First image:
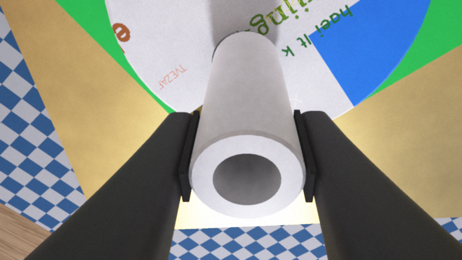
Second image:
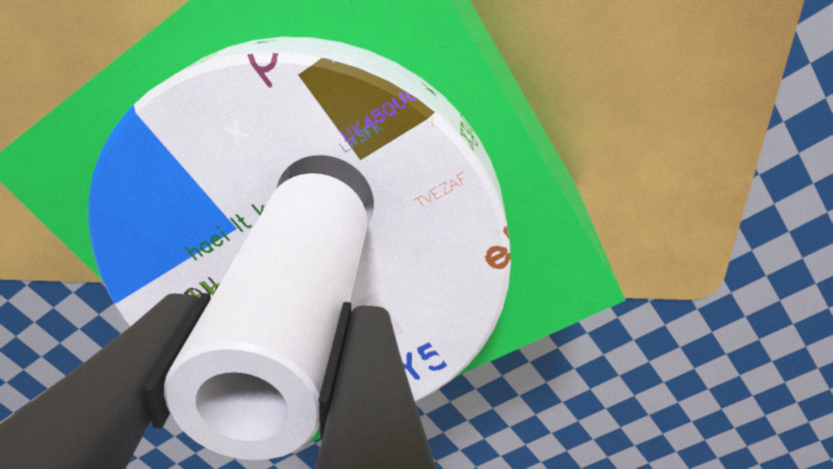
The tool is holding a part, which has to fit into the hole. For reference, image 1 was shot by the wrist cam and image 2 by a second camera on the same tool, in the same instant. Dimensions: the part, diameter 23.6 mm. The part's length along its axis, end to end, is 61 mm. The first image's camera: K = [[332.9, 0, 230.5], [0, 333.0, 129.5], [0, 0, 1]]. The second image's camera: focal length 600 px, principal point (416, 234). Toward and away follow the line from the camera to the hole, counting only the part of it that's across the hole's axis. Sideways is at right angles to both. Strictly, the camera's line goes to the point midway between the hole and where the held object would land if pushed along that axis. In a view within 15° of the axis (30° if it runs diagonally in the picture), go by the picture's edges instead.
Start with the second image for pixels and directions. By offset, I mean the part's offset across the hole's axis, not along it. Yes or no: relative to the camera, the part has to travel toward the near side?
Yes
